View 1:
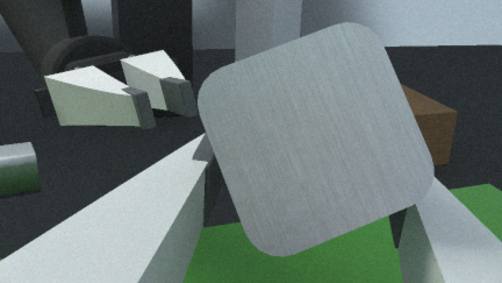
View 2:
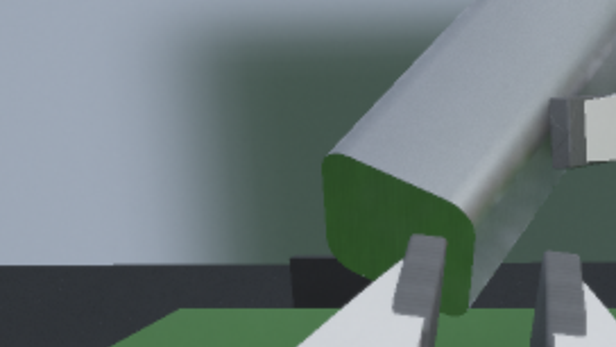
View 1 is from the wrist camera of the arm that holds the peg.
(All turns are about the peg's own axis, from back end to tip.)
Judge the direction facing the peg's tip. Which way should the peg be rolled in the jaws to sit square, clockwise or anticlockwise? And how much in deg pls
anticlockwise, 29 deg

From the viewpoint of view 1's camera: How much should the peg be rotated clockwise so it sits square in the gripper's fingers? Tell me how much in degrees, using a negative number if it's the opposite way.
29

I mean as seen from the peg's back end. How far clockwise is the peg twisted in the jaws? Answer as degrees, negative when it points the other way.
-29

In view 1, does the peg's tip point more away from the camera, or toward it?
away
